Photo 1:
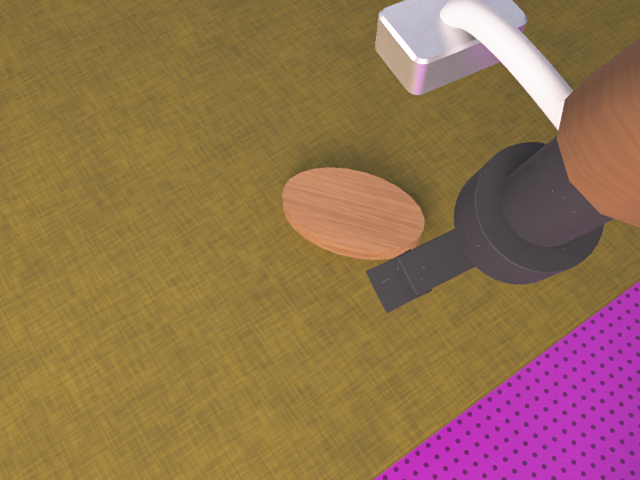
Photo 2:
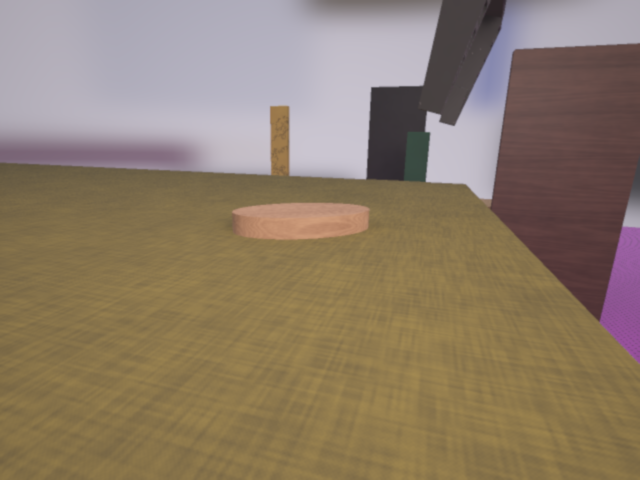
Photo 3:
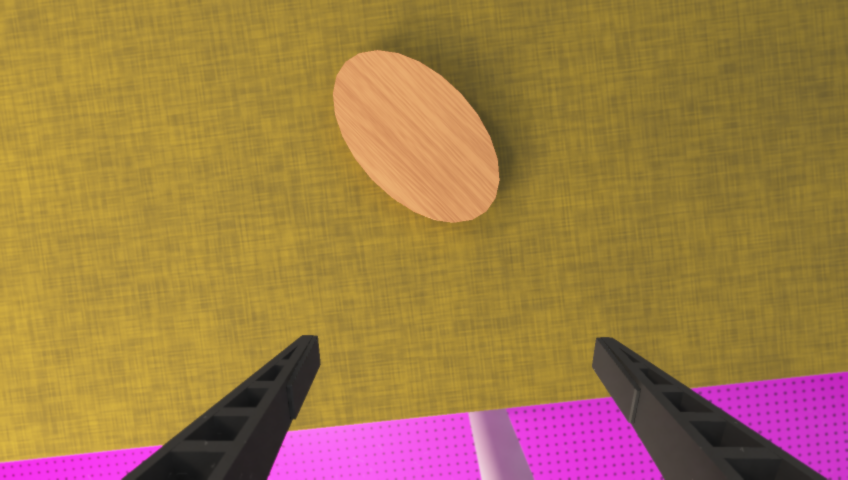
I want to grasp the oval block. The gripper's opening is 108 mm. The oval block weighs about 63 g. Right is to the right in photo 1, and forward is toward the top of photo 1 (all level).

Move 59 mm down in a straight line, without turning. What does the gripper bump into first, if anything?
Nothing
